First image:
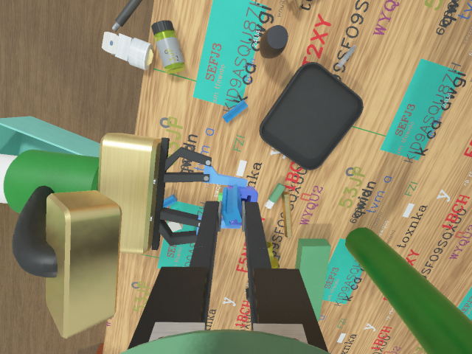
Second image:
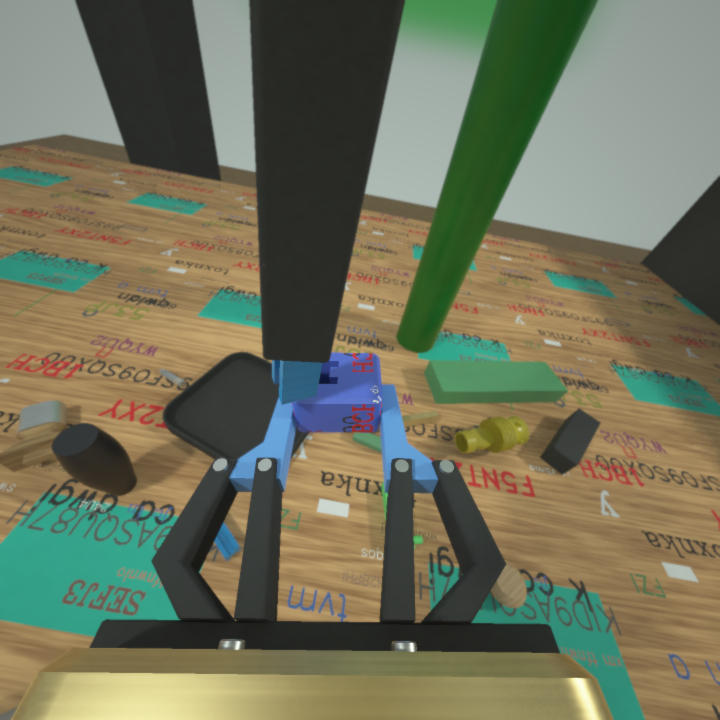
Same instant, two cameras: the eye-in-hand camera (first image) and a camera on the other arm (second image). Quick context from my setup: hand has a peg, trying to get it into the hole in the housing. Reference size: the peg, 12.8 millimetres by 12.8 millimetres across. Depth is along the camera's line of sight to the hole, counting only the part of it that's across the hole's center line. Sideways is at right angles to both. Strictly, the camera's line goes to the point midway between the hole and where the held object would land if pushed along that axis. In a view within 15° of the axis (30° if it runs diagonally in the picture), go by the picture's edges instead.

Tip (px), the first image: [232, 192]
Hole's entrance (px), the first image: [243, 201]
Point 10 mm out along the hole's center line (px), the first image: [244, 204]
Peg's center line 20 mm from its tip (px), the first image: [232, 201]
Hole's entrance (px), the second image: [322, 371]
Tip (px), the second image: [294, 386]
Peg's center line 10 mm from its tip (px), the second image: [295, 369]
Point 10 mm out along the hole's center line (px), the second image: [320, 353]
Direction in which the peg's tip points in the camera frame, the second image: [-0.20, 0.67, 0.72]
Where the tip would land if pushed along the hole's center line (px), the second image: [295, 395]
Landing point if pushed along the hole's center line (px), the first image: [231, 190]
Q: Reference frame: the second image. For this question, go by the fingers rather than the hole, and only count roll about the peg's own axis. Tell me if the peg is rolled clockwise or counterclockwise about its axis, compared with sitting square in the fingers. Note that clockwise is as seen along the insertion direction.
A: Counterclockwise
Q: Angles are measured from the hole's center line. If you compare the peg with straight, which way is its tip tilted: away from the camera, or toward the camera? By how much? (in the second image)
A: Away from the camera, 6 degrees
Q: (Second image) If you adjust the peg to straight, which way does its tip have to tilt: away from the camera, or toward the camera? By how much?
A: Toward the camera, 6 degrees
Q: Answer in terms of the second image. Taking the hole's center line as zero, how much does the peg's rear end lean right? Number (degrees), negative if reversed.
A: 10
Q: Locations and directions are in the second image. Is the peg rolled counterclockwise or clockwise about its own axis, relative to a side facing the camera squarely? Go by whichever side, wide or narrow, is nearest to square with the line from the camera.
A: Counterclockwise
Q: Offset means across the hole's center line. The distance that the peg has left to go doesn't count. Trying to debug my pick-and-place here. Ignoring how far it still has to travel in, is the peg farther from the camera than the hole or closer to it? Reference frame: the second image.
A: Closer
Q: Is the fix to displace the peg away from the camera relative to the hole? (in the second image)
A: Yes
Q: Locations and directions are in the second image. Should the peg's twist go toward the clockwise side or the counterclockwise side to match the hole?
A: clockwise
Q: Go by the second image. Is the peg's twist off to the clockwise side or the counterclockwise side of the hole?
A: counterclockwise
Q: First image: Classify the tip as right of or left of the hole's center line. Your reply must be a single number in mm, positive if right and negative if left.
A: -6
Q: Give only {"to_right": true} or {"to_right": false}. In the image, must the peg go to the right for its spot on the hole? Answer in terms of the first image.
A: {"to_right": true}
